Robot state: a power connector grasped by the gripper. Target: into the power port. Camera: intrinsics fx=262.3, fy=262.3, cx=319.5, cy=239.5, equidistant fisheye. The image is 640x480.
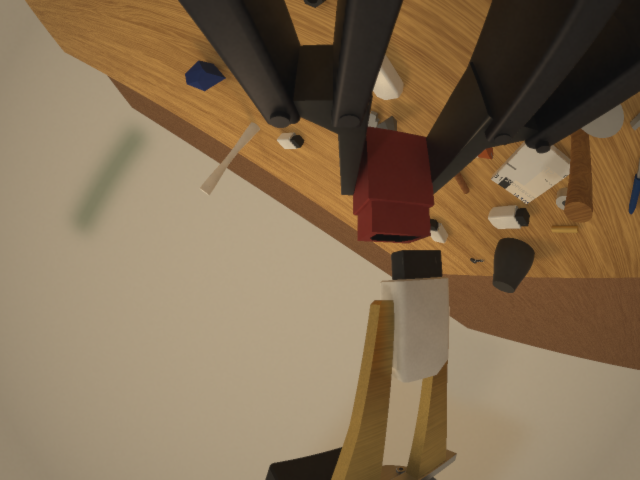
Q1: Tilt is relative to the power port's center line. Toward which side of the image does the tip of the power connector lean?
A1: Left
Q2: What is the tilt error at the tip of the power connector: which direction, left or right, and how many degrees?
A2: Left, 2.8°
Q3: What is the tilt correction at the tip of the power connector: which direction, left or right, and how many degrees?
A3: Right, 2.8°
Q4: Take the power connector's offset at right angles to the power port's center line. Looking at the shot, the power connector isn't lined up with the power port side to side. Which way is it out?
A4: Right
